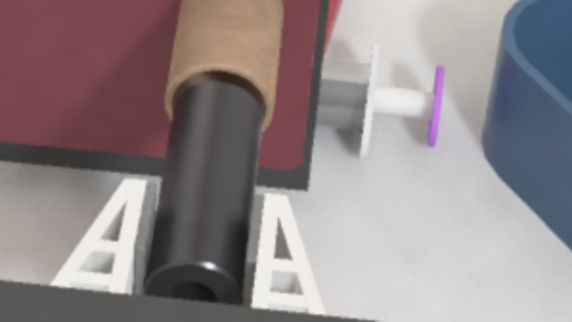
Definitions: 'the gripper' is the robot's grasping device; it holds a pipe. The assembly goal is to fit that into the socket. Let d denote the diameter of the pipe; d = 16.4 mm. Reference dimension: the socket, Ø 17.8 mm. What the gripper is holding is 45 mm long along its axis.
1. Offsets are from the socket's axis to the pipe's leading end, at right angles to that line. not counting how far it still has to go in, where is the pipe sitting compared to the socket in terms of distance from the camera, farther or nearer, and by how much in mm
nearer, 4.5 mm
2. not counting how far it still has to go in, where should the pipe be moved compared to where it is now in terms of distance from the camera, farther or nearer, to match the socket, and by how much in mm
farther, 4.5 mm
